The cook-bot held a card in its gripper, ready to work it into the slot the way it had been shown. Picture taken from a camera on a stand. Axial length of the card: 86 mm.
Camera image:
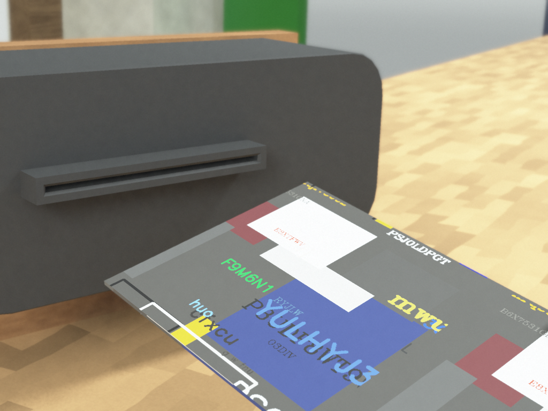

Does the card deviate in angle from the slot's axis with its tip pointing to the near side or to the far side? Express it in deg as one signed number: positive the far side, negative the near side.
-8
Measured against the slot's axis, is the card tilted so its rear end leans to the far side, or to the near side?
Far side
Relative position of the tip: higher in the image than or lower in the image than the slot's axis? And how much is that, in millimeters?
Lower, 7 mm
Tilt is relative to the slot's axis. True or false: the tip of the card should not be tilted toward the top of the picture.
True
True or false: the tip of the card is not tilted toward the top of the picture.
False
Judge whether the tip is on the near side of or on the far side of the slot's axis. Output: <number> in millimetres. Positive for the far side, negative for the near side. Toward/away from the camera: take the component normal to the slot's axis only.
5
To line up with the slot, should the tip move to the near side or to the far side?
Near side
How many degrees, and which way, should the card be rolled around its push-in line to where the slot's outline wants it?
13° clockwise.
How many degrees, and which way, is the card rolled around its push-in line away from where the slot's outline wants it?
13° counterclockwise.
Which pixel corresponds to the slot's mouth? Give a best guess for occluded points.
(161, 172)
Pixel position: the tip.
(213, 228)
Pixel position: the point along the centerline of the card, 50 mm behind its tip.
(393, 344)
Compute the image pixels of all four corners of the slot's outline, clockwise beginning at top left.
(51, 186), (255, 156), (255, 161), (51, 192)
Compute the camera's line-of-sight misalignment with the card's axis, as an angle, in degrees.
48°
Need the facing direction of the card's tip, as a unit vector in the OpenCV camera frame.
[-0.67, -0.38, 0.64]
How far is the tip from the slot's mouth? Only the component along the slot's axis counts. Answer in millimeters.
18 mm
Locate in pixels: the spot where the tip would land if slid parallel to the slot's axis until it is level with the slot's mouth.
(167, 208)
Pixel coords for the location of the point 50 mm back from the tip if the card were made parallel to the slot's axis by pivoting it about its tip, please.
(385, 304)
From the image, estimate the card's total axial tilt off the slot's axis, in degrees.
11°
